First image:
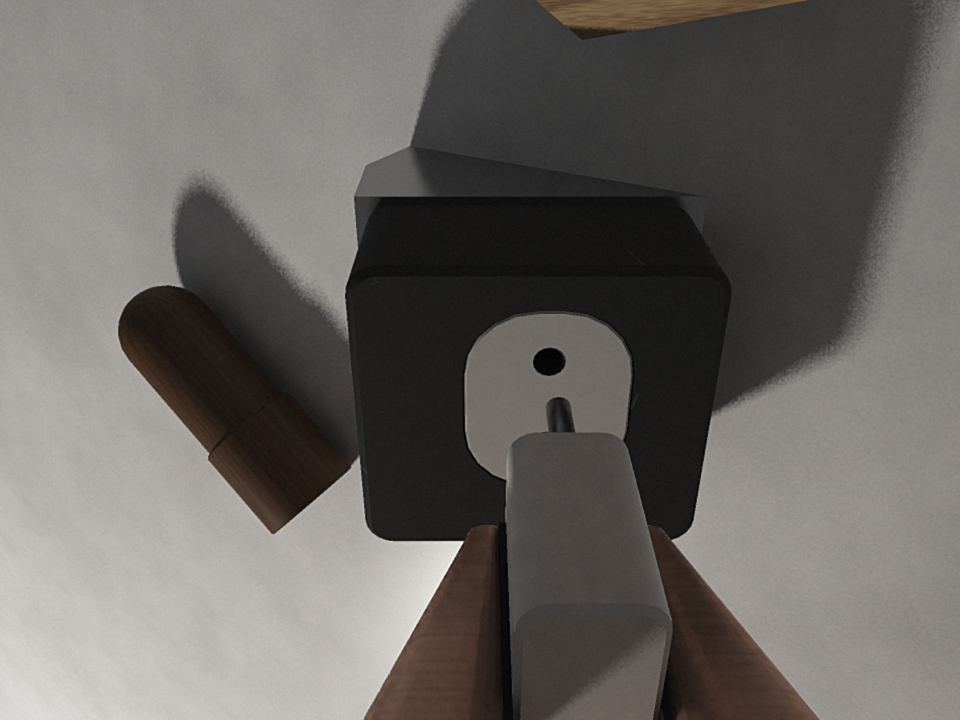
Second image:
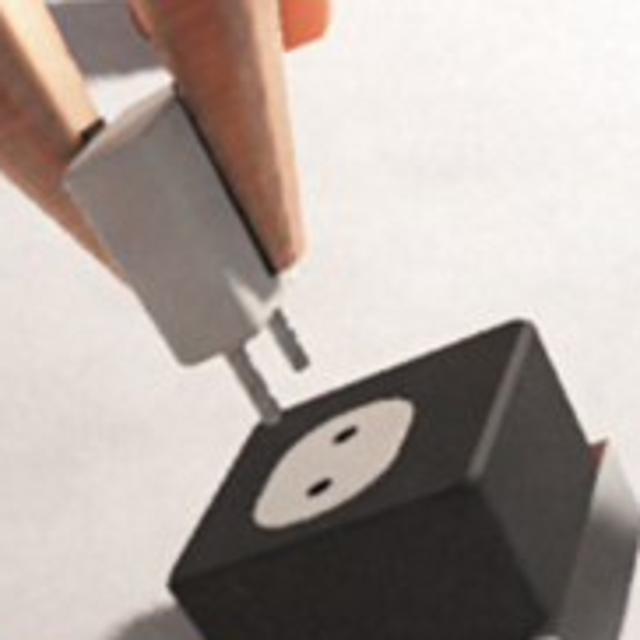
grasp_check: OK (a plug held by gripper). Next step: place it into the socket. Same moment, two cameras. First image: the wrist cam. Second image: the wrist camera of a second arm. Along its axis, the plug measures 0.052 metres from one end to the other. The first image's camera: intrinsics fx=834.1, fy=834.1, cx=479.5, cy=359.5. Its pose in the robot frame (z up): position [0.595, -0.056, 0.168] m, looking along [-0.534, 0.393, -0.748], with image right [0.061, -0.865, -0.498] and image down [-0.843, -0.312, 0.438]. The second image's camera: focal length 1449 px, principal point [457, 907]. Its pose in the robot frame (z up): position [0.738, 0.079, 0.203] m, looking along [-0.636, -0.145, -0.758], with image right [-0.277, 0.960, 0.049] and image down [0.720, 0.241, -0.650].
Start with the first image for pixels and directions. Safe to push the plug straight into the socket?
Yes. It's lined up and straight, so push it straight in.

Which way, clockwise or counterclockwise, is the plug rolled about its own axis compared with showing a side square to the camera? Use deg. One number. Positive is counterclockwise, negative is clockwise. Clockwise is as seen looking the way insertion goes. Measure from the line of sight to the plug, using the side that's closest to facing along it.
-9
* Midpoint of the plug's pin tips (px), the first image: [555, 451]
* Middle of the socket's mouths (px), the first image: [547, 404]
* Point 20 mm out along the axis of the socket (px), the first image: [555, 468]
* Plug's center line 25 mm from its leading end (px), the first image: [568, 550]
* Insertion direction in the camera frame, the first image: [0.00, -0.50, 0.86]
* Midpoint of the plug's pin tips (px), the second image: [289, 392]
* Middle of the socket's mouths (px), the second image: [332, 461]
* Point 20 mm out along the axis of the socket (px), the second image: [278, 370]
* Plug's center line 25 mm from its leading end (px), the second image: [216, 269]
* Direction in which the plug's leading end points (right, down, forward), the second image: [0.44, 0.66, 0.61]
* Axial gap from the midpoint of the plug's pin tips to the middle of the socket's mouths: 15.5 mm
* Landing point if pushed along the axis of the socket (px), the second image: [330, 462]
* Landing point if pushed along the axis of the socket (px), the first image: [549, 402]
